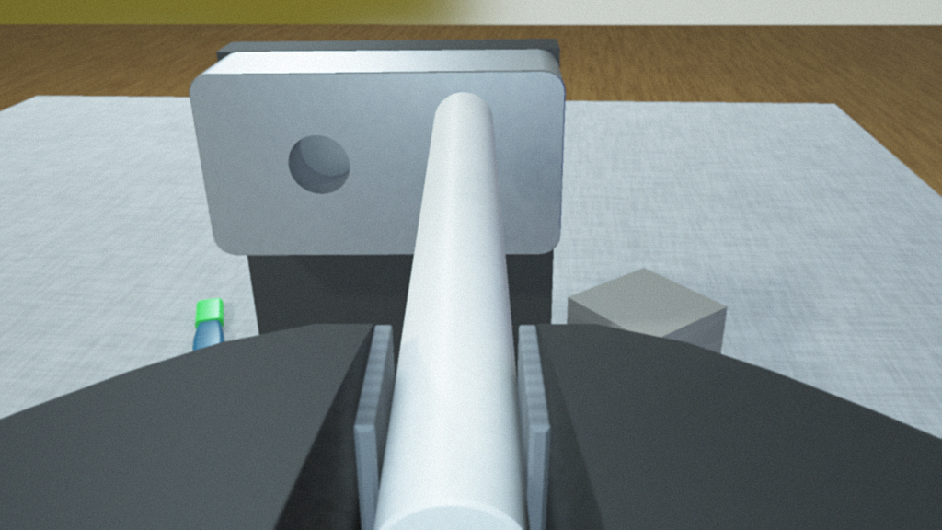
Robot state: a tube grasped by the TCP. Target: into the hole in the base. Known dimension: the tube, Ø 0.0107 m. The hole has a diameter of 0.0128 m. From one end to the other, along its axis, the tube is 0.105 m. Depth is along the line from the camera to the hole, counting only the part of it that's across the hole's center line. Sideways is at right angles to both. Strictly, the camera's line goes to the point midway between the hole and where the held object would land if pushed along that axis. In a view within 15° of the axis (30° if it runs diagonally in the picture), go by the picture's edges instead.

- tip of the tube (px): x=463, y=121
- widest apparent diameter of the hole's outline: 63 px
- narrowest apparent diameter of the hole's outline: 57 px
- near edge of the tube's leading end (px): x=475, y=94
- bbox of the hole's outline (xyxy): [288, 135, 349, 193]
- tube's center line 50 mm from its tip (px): x=460, y=231
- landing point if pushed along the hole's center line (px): x=466, y=100
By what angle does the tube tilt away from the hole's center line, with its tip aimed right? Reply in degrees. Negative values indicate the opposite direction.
-1
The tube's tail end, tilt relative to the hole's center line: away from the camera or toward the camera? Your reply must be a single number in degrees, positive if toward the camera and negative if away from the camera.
1
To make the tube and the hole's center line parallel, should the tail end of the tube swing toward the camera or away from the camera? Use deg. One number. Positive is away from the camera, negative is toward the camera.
1
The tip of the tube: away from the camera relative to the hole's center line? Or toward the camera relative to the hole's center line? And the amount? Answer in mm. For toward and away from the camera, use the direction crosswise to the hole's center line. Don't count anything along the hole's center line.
toward, 24.7 mm
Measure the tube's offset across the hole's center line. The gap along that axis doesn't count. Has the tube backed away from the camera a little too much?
No
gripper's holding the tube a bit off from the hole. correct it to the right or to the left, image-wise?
to the left
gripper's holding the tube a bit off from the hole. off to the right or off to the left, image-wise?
to the right
